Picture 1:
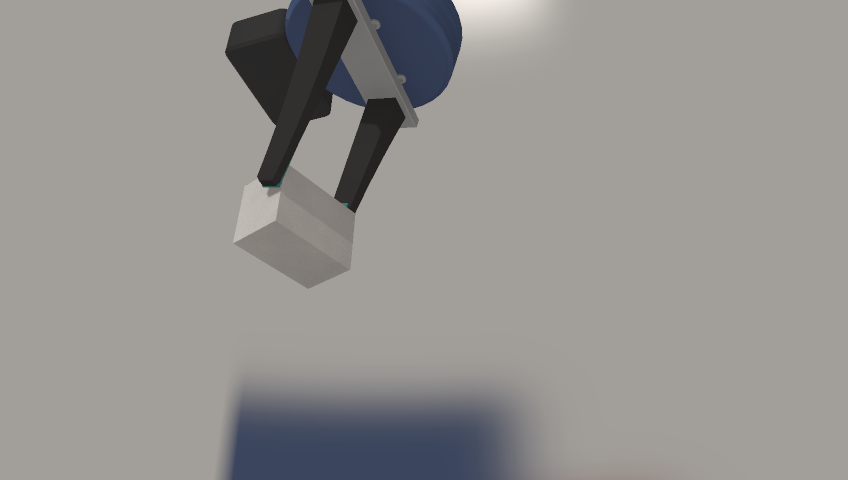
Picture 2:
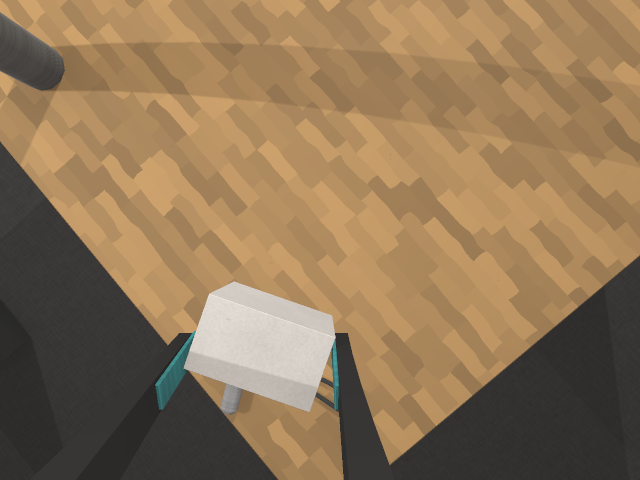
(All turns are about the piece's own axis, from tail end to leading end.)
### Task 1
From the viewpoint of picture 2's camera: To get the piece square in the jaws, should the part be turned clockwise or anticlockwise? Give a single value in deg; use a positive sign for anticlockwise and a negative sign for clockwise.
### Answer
19

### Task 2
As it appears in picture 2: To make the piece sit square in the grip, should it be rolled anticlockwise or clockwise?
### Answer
Anticlockwise
